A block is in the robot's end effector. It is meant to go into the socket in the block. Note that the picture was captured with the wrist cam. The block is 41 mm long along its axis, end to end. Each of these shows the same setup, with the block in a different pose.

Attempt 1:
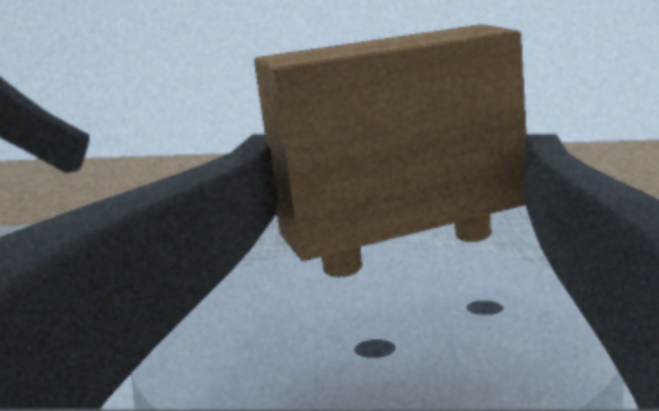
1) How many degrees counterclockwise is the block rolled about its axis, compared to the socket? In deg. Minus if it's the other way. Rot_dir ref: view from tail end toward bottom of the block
-16
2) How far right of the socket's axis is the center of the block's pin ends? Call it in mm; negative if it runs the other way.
-4
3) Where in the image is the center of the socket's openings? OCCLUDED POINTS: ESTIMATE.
[432, 326]
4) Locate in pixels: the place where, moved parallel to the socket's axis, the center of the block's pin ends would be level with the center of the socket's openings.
[411, 316]

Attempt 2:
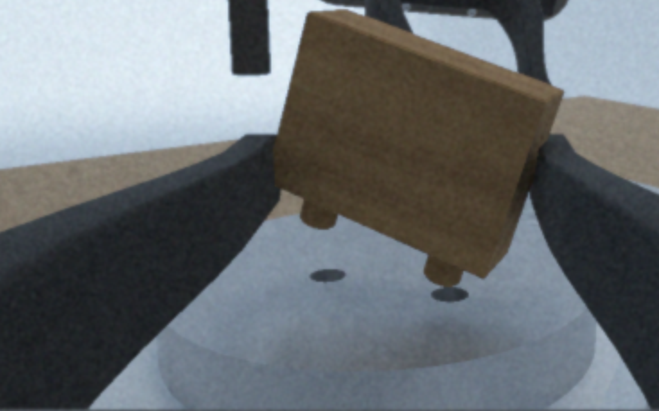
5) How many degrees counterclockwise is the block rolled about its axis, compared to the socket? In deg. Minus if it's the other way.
2
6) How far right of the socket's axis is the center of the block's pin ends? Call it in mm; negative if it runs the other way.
-2
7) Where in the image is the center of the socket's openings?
[387, 284]
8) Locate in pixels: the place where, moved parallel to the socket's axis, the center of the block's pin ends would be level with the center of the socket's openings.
[378, 295]
